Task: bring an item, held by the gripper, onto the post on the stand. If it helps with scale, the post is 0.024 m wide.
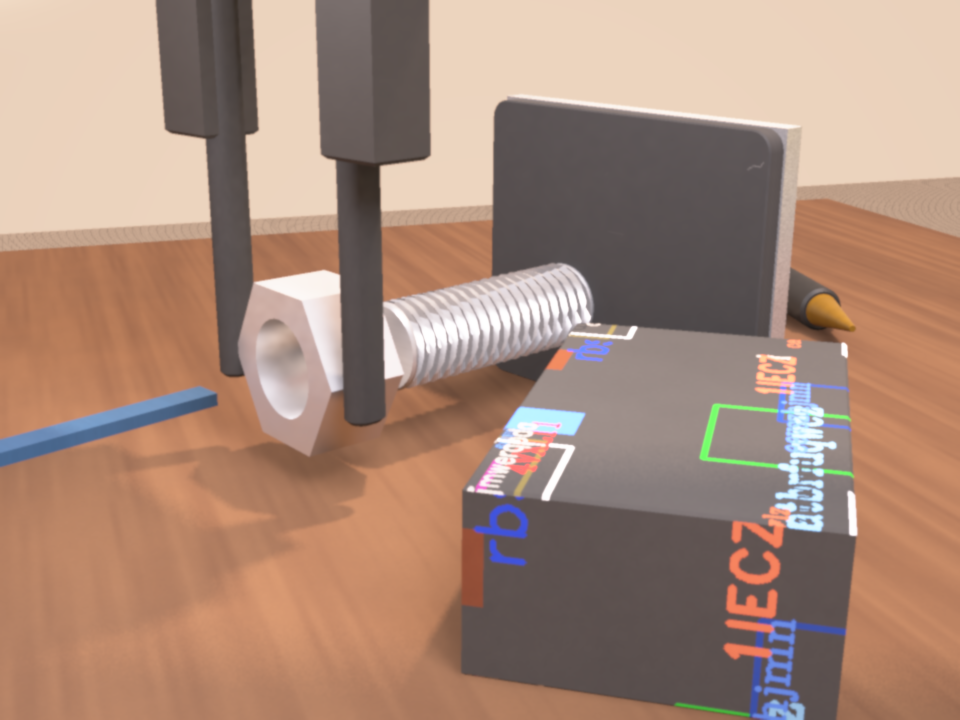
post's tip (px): (385, 347)
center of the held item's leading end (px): (352, 353)
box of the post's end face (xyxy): [359, 306, 412, 388]
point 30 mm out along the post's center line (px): (288, 372)
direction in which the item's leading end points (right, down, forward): [0.78, -0.19, 0.60]
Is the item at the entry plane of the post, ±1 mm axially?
no
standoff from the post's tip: 10.7 mm
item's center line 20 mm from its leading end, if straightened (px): (286, 369)
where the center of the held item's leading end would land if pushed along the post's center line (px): (385, 344)
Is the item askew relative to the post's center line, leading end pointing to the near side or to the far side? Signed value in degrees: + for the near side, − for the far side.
+4.1
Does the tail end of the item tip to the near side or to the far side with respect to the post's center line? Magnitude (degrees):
far side, 4.1°
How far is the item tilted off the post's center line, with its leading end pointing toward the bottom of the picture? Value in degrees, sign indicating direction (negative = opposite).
+1.2
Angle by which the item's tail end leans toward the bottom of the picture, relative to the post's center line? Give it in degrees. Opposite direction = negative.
-1.2
